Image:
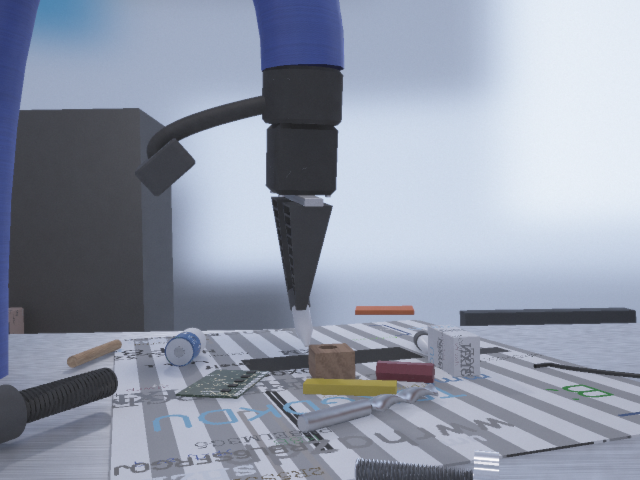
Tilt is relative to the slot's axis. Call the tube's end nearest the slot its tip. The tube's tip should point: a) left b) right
a
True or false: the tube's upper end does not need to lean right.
false
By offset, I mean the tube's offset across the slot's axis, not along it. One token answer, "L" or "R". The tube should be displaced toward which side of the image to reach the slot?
R
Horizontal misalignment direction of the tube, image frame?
left
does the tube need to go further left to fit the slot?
no
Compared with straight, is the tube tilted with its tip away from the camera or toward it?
It's tilted with its tip toward the camera.
